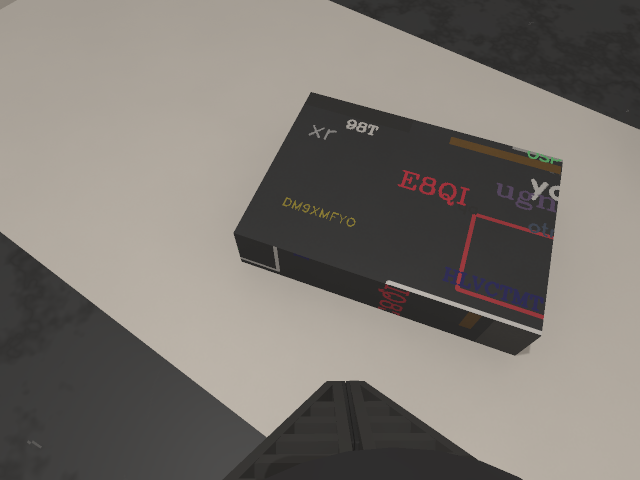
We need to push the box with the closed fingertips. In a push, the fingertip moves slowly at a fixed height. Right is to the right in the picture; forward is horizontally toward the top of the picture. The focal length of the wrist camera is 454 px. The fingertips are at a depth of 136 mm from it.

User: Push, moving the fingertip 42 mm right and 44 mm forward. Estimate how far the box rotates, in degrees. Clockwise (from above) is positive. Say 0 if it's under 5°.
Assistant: -20

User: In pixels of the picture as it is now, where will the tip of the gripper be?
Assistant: (461, 258)
